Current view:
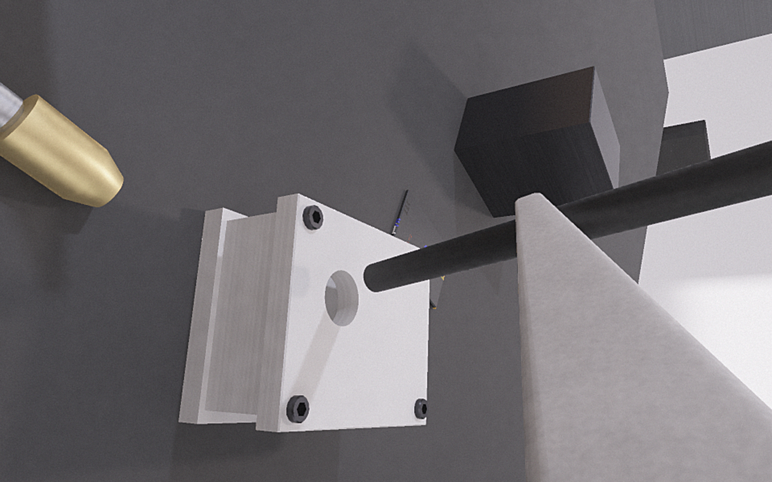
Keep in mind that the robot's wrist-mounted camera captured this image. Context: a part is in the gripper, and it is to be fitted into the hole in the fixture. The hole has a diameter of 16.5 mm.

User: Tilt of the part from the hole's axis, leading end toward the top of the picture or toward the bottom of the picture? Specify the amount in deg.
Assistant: Down, 7°
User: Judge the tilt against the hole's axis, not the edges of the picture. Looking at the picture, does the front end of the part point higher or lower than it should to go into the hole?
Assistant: lower
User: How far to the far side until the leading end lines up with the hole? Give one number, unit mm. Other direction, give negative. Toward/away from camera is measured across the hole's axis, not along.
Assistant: +1.5
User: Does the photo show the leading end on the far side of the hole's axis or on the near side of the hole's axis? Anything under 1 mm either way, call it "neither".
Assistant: Near side
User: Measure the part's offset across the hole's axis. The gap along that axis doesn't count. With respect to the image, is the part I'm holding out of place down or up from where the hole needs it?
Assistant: up
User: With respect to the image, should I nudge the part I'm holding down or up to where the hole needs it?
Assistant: down
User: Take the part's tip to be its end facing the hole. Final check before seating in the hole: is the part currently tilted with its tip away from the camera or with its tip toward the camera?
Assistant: It is tilted with its tip 16° away from the camera.
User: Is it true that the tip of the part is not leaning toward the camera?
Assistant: Yes
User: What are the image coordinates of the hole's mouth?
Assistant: [342, 298]
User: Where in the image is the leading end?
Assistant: [374, 278]
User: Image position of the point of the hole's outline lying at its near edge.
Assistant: [324, 299]
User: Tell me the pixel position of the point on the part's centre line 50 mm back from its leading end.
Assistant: [521, 237]
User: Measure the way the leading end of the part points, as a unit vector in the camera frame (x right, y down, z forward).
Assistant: [-0.64, 0.22, 0.73]
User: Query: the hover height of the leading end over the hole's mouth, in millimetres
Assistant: 12.8 mm
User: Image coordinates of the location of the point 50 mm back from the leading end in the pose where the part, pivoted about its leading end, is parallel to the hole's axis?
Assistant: [553, 263]
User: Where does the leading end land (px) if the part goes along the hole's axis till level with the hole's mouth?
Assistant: [338, 280]
